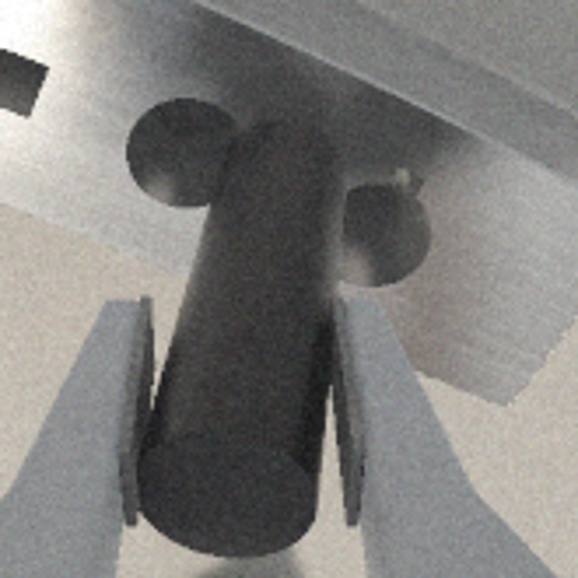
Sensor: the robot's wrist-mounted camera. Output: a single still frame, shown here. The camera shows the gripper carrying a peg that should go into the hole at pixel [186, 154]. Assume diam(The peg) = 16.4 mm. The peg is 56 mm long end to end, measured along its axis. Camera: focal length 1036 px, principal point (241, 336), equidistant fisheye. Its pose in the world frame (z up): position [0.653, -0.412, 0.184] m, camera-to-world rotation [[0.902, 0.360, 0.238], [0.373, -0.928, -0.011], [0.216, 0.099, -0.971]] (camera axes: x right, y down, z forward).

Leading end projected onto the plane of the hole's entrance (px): (281, 148)
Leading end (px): (283, 176)
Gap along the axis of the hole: 9.0 mm
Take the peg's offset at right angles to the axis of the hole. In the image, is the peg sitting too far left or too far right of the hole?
Right
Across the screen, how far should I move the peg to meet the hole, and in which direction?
13.0 mm to the left
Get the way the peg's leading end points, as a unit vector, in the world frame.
[0.07, 0.62, -0.78]
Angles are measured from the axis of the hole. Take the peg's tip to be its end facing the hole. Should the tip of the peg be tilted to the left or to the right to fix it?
The tip should be tilted to the left.
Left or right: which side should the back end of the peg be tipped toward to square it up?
Right
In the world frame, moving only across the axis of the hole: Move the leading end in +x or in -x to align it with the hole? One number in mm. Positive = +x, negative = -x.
-11.3
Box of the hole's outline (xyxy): [126, 98, 246, 208]
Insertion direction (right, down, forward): [0.00, -0.55, 0.83]
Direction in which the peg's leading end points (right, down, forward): [0.13, -0.63, 0.77]
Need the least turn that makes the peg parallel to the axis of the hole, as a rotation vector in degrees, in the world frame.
[-8, 3, 2]
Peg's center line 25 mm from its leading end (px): (262, 291)
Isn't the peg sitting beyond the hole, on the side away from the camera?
No
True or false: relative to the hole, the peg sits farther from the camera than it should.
False
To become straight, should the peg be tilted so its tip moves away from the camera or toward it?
It should be tilted so its tip moves away from the camera.
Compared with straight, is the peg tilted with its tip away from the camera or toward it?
It's tilted with its tip toward the camera.
